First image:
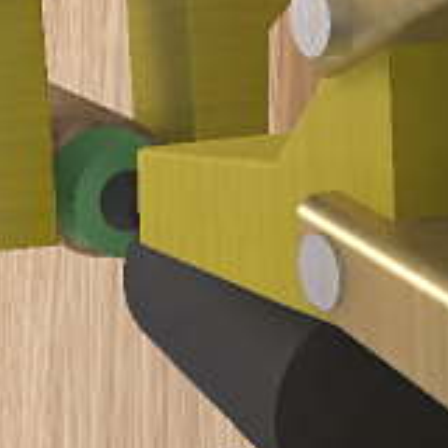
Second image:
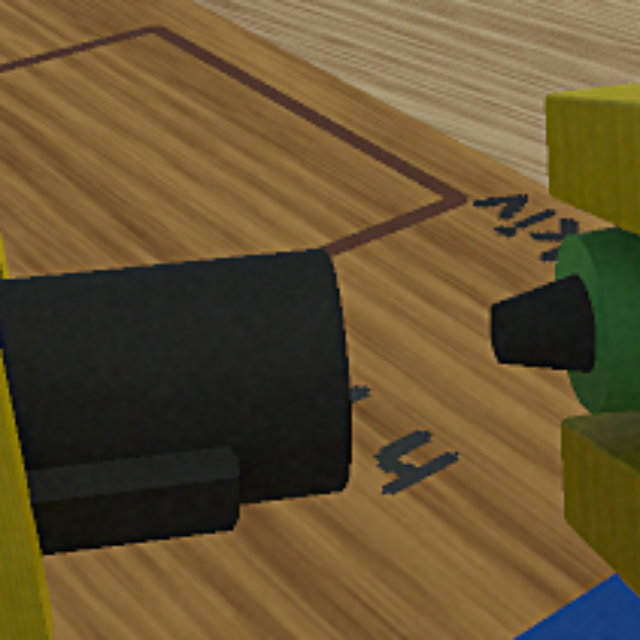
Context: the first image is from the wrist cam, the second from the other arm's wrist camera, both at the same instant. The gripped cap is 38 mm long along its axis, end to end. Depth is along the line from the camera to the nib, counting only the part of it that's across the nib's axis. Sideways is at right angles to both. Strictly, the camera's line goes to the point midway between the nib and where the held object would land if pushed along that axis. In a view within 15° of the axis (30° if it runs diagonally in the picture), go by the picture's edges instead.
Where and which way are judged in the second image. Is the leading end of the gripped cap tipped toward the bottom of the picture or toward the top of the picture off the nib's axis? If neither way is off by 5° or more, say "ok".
ok

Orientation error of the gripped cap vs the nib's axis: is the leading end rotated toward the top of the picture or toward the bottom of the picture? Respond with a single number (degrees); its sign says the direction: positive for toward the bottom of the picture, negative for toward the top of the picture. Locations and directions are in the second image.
+1

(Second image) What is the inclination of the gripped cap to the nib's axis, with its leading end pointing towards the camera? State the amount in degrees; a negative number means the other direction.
+2

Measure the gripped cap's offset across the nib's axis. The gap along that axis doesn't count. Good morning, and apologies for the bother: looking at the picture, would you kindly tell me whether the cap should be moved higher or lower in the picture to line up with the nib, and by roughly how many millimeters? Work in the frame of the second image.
Higher, by 0.8 mm

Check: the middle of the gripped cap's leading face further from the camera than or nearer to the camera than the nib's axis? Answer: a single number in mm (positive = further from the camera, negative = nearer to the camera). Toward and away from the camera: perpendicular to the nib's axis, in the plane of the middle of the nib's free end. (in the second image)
+4.2

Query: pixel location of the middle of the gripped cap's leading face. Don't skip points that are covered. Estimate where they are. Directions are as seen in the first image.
(203,270)

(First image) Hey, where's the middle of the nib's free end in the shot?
(147,212)

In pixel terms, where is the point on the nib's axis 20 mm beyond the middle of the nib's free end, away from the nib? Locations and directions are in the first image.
(213,253)

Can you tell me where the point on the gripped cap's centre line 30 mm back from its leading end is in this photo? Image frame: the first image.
(333,373)

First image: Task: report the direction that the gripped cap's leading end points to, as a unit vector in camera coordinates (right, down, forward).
[-0.26, -0.01, 0.97]

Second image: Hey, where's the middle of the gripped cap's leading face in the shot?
(334,366)

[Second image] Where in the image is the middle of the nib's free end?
(497,333)

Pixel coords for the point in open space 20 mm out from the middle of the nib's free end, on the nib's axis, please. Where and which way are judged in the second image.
(210,369)

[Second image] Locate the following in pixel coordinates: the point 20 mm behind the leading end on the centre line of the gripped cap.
(43,400)

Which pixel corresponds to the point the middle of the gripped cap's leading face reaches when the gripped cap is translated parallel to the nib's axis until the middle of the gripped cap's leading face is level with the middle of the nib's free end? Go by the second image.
(484,347)

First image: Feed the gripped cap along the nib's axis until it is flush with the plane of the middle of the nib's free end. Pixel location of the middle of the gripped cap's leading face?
(167,246)
